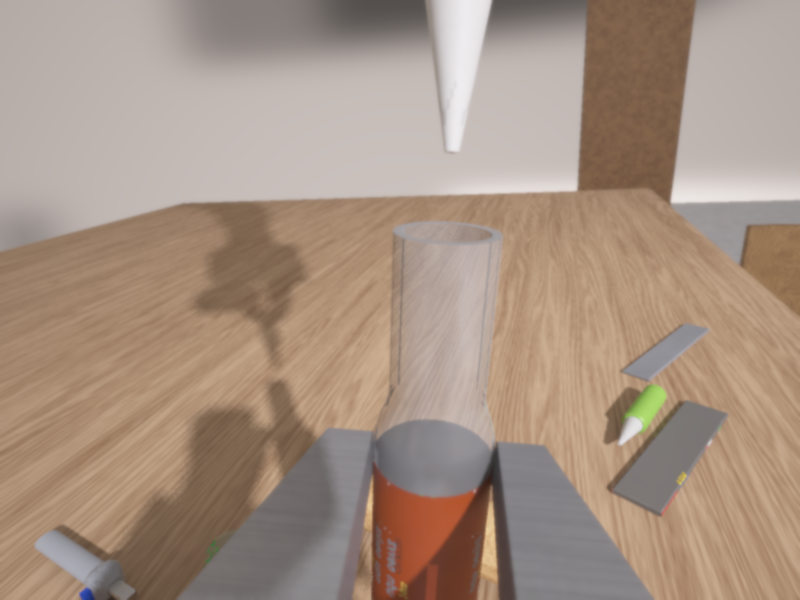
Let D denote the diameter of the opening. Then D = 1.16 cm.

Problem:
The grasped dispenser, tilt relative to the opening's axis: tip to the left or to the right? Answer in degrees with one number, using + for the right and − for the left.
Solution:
1.2
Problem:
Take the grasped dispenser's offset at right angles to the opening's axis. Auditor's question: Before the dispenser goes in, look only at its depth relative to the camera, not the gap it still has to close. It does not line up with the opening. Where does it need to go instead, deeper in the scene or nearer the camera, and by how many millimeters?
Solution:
Nearer the camera, 4.9 mm
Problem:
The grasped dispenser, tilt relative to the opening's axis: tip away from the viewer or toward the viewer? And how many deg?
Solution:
11.5 deg toward
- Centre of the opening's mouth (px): (447, 232)
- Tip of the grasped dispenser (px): (451, 152)
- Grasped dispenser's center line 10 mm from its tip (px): (455, 72)
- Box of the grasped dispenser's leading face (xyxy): [444, 151, 458, 153]
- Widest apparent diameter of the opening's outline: 90 px
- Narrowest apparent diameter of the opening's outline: 18 px
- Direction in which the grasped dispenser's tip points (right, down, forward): [-0.03, 0.99, 0.15]
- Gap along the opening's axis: 9.7 mm
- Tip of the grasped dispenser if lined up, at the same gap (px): (452, 154)
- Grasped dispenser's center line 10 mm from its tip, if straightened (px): (457, 69)
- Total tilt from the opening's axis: 11.5 deg
